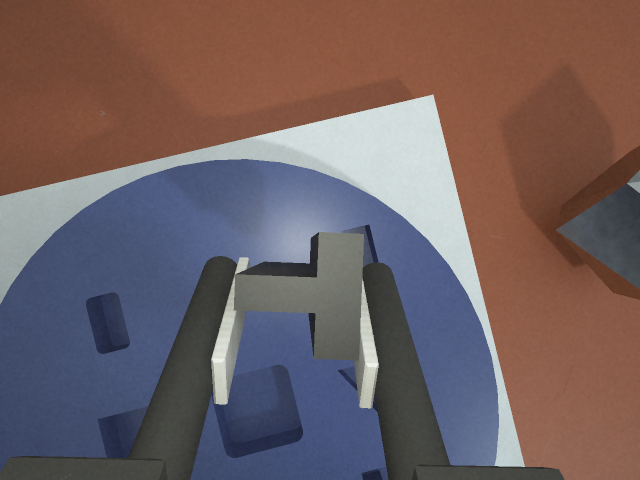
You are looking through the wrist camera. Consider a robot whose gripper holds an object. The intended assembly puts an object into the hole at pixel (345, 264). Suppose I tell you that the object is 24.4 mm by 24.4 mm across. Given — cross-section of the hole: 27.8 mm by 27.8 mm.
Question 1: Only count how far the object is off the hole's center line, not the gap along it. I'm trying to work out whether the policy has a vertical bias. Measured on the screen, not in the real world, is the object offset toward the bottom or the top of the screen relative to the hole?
Bottom

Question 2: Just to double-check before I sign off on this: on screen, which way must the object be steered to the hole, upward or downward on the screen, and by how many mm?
Upward, 1.5 mm

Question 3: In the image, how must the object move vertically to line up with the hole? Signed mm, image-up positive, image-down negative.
+1.5 mm

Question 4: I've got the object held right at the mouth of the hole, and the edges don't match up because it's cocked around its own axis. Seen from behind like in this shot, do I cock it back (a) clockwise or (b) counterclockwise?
b

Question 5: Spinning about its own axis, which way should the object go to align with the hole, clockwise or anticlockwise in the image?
It should go anticlockwise.

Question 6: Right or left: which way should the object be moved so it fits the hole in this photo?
right

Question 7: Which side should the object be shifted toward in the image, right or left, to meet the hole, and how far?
Right, 19.2 mm
